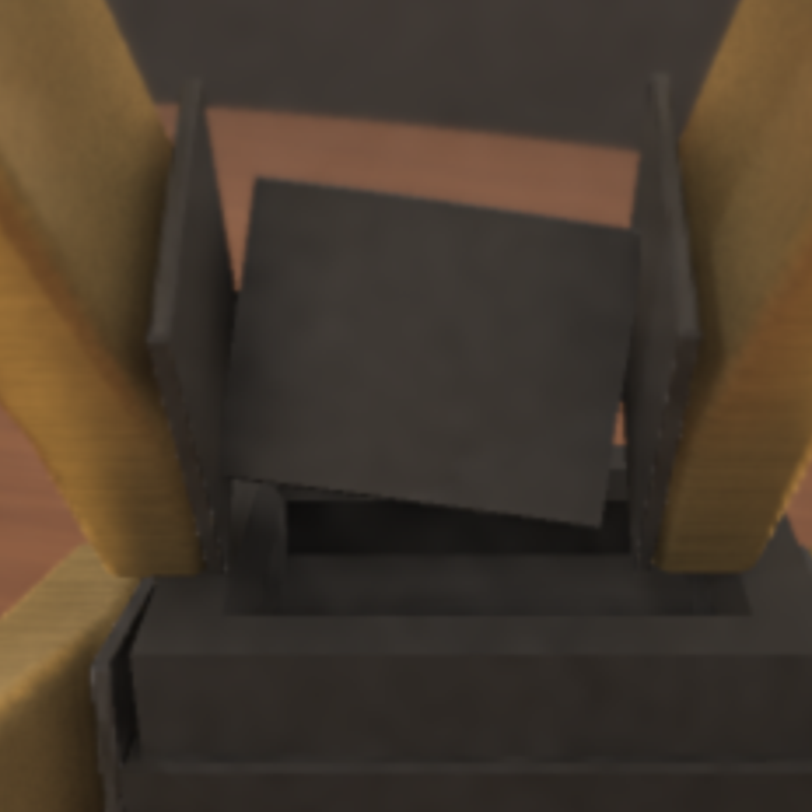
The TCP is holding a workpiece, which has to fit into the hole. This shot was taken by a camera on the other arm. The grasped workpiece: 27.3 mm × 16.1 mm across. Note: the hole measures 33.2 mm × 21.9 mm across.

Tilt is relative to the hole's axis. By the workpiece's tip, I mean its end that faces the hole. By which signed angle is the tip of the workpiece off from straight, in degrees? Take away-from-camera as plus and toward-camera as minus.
-15°

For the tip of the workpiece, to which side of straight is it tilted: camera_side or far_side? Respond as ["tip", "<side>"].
["tip", "camera_side"]

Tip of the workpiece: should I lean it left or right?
Right.

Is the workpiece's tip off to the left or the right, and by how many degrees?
The left, 9°

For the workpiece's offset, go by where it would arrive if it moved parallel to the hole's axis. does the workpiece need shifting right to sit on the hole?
yes
